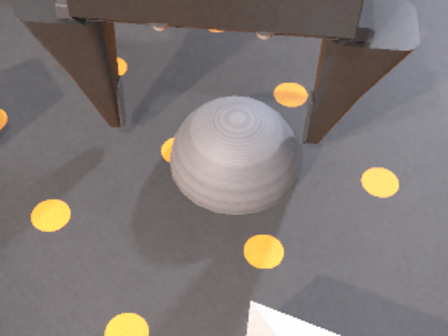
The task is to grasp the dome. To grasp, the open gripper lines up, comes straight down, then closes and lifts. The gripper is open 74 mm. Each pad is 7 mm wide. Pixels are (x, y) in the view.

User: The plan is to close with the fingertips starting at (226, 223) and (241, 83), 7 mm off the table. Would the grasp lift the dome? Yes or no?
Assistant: Yes
